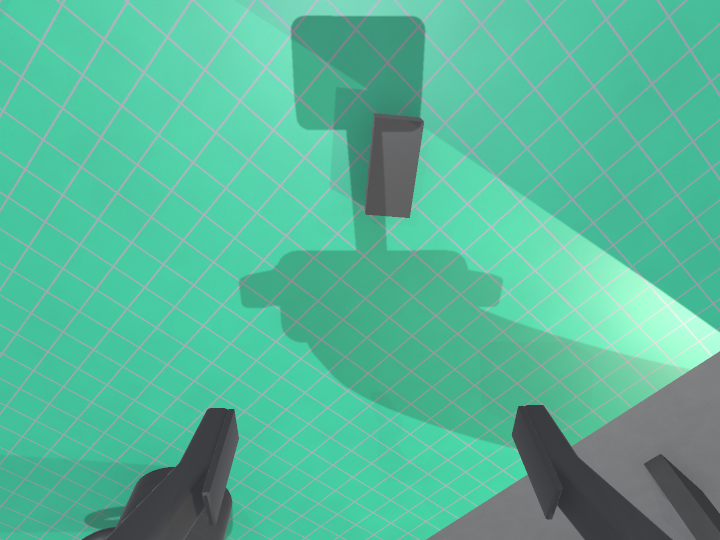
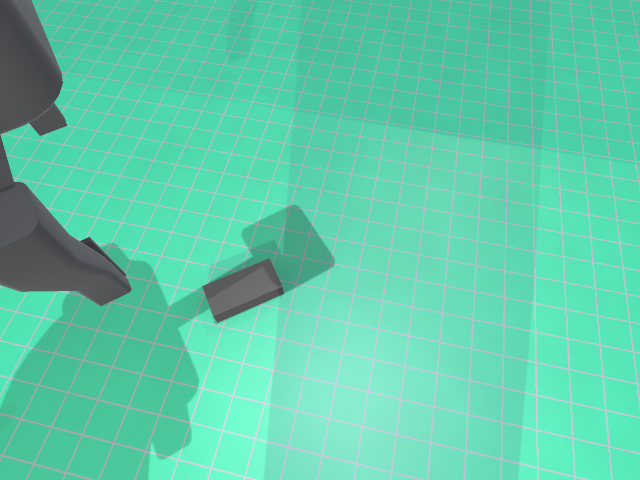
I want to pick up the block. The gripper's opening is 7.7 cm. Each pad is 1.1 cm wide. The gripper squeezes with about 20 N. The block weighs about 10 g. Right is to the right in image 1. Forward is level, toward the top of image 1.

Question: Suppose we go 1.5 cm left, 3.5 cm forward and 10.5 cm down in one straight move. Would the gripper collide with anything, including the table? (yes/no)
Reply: no
